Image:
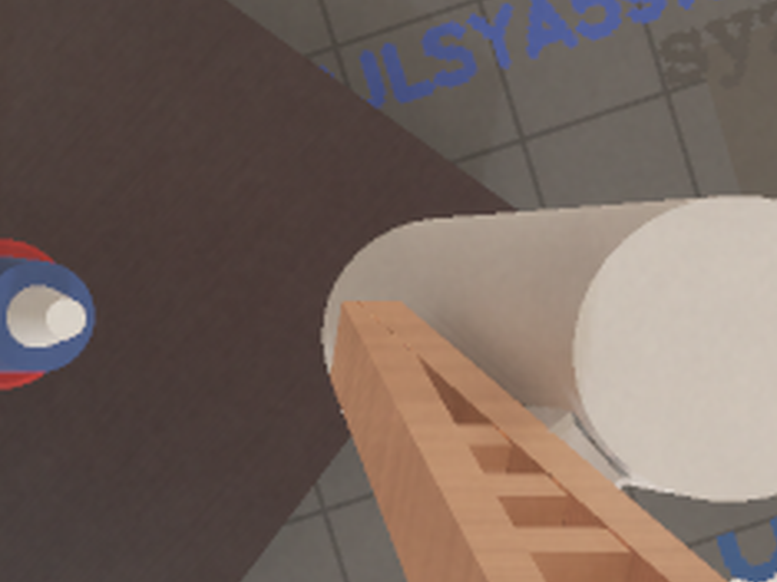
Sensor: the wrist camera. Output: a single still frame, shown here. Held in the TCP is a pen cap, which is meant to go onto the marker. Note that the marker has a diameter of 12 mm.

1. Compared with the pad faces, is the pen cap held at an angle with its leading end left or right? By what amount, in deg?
5° right
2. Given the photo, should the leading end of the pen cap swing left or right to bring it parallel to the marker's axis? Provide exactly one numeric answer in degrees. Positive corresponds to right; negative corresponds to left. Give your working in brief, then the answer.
Leading end at [438, 332]
30 mm back along its center line: [617, 342]
If it were straight, that would be at [650, 343]
The difference has a component of 32.4 px left
At about 18.39 px/mm, that's 32.4 / 18.39 = 1.8 mm
Its rear end leans asin(1.8 / 30) = 3° that way, so its leading end points right
Final answer: -3
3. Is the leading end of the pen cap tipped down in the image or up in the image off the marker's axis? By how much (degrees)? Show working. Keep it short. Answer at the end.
Leading end at [438, 332]
30 mm back along its center line: [617, 342]
If it were straight, that would be at [650, 343]
The difference has a component of 1.2 px up in the image
At about 18.04 px/mm, that's 1.2 / 18.04 = 0.1 mm
Its rear end leans asin(0.1 / 30) = 0° that way
Final answer: 0°
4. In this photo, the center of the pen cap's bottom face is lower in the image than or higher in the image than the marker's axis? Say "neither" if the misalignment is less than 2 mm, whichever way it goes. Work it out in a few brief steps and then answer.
Leading end at [438, 332], marker at [65, 318]
Gap along the axis ≈ 64.9 mm
Pushed straight on, it lands at [164, 317]
Its miss has a component of 0.7 px up in the image
Scale that way ≈ 10.8 px/mm
Offset = 0.7 / 10.8 = 0.1 mm
Final answer: neither
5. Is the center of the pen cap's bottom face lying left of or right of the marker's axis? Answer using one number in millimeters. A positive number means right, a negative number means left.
9.0
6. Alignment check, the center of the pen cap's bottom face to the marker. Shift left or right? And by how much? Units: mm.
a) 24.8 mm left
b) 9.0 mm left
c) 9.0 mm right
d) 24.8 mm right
b
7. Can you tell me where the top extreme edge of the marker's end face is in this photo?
[66, 299]
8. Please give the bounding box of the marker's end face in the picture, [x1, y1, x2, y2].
[46, 299, 85, 337]
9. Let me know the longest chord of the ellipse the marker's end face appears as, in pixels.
39
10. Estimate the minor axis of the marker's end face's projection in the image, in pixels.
38
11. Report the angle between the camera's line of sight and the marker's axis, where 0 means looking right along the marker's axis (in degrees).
14
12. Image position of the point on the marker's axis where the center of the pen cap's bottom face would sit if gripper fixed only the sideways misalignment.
[302, 333]
